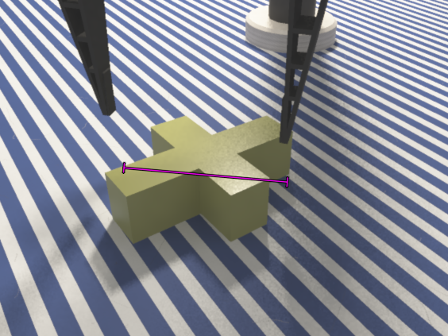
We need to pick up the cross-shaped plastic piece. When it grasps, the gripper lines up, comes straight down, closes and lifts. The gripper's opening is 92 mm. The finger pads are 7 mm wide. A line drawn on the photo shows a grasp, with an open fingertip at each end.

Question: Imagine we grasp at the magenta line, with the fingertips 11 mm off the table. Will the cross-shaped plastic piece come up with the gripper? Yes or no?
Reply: Yes
